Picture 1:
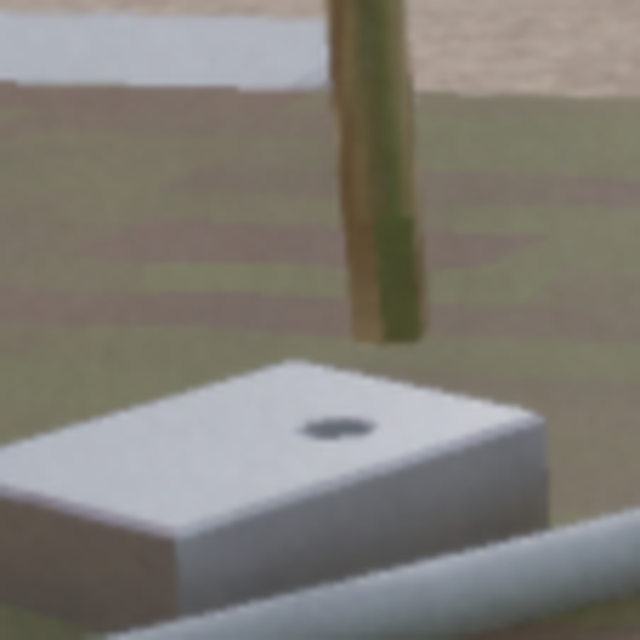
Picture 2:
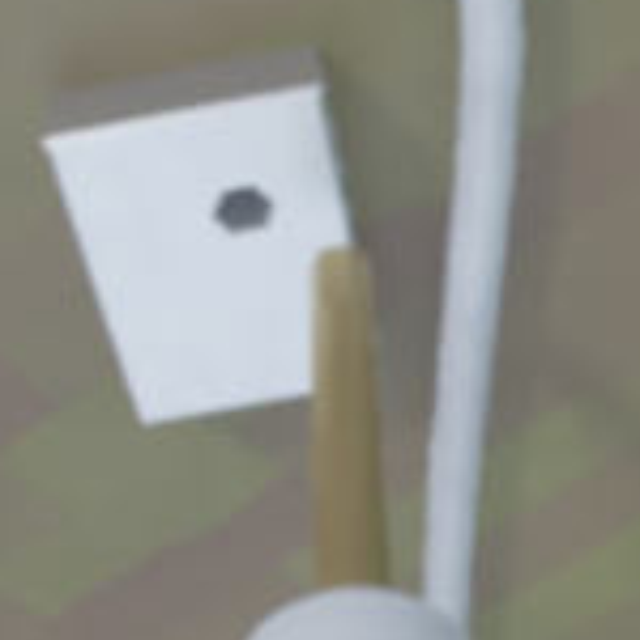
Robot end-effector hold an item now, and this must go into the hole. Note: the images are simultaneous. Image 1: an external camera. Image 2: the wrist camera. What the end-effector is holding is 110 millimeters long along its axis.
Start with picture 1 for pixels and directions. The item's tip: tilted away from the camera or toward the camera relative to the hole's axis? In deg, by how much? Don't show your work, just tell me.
Toward, 2°

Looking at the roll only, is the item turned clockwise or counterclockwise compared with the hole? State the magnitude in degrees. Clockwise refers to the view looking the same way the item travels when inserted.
Counterclockwise, 2°

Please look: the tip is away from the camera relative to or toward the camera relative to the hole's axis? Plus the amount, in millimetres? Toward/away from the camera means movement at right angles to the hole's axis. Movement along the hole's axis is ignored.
Toward, 8 mm

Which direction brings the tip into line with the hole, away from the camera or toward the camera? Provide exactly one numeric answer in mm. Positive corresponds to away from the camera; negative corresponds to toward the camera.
8

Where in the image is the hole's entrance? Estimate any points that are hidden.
[336, 427]

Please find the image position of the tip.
[392, 340]

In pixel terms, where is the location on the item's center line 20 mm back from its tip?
[371, 83]

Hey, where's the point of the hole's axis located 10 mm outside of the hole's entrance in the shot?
[330, 304]

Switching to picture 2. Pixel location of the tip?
[339, 263]

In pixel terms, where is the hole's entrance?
[244, 211]

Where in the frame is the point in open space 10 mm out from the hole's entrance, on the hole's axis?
[246, 268]

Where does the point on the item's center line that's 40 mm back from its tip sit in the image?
[352, 558]

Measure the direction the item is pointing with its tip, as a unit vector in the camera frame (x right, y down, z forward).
[-0.10, -0.72, 0.69]

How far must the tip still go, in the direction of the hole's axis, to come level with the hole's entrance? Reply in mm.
9 mm

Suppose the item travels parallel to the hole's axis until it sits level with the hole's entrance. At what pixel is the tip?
[334, 213]

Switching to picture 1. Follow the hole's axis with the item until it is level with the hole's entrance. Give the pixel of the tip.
[397, 453]

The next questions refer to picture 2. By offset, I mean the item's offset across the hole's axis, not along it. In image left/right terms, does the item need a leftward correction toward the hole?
Yes

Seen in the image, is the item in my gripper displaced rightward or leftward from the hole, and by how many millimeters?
Rightward, 9 mm
